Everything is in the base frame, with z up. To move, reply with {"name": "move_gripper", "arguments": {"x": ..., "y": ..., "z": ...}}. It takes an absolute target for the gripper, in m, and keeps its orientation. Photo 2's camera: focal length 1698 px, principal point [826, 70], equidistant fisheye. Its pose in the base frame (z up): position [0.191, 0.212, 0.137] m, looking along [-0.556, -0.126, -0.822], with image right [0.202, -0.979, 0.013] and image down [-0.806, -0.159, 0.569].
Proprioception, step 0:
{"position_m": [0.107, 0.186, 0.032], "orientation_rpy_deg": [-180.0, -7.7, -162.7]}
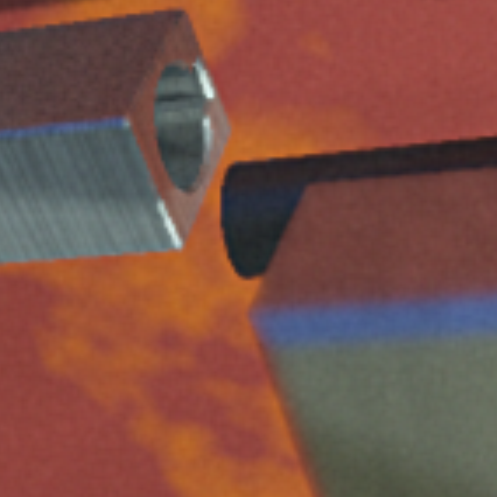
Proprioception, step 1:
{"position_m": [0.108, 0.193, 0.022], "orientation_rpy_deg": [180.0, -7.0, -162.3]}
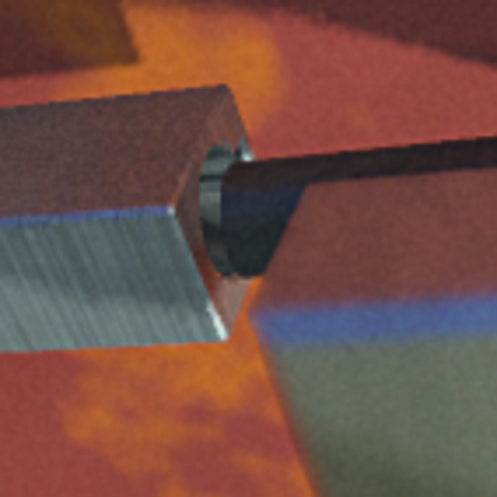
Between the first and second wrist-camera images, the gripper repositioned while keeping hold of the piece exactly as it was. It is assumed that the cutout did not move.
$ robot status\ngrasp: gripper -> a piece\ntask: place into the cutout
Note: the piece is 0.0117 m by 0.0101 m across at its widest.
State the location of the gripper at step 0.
[0.107, 0.186, 0.032]
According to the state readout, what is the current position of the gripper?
[0.108, 0.193, 0.022]
